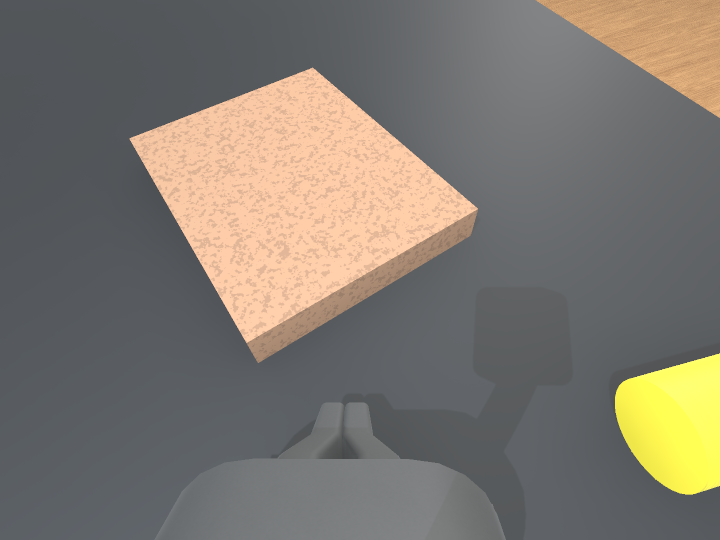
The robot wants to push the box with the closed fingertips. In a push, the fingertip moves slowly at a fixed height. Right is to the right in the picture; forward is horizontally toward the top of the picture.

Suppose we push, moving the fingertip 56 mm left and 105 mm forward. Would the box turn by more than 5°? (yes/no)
yes

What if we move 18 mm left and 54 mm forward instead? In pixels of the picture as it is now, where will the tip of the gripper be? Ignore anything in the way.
(309, 312)

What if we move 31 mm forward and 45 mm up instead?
(339, 304)
